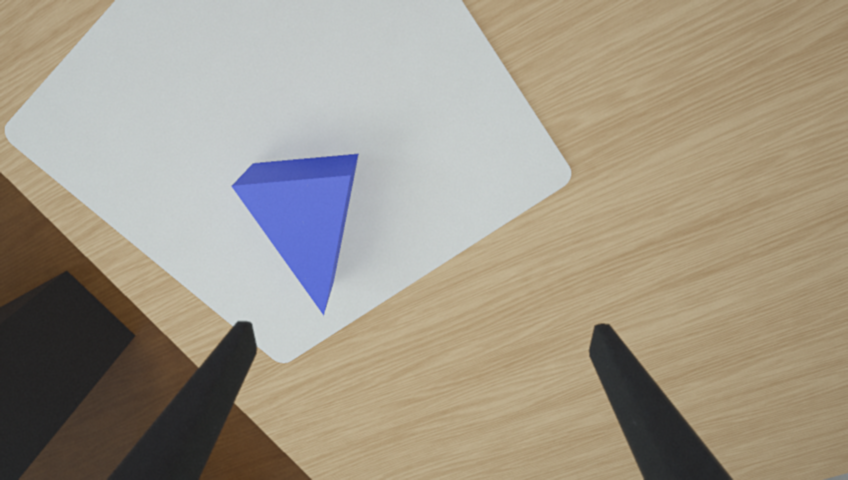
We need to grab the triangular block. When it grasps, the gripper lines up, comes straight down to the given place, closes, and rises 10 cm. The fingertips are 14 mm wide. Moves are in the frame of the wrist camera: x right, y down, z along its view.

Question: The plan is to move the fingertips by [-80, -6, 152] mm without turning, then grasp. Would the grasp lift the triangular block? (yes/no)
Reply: yes

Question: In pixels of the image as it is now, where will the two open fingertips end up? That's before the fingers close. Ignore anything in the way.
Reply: [215, 278] and [381, 279]

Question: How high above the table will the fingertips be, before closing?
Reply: 17 mm

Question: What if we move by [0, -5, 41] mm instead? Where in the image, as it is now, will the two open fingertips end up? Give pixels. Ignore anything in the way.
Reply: [291, 301] and [555, 303]

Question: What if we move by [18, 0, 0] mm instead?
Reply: [311, 335] and [647, 338]

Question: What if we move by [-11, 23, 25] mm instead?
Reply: [250, 383] and [538, 385]

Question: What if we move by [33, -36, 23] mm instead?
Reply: [369, 223] and [660, 225]

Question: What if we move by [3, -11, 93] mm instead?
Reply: [326, 277] and [532, 278]

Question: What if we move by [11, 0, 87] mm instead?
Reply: [340, 300] and [551, 301]

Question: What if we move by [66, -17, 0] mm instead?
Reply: [464, 283] and [800, 285]
